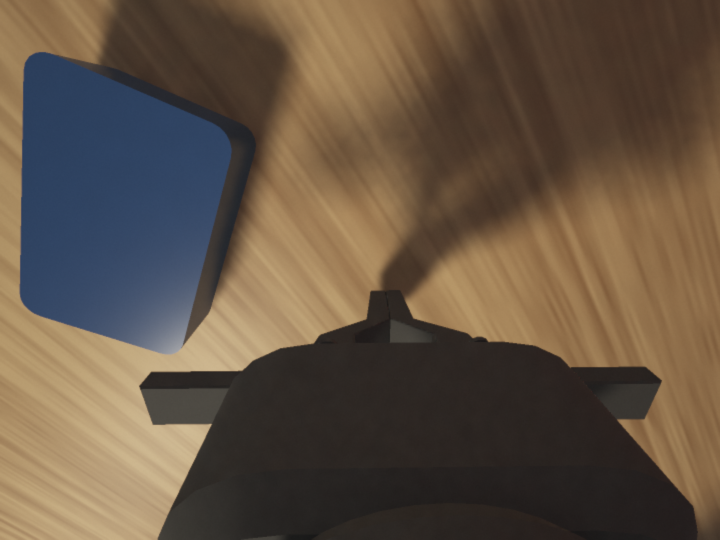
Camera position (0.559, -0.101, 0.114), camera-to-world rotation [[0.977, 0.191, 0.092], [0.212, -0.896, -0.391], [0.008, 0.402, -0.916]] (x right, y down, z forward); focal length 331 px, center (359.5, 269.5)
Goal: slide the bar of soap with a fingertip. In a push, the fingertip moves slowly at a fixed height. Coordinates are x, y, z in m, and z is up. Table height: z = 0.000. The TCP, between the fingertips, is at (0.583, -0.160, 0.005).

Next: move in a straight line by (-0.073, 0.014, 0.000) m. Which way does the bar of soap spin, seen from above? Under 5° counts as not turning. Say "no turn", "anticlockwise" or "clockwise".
no turn

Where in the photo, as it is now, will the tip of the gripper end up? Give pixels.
(187, 231)

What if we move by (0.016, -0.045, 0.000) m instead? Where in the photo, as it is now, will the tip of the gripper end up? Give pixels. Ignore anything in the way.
(396, 400)
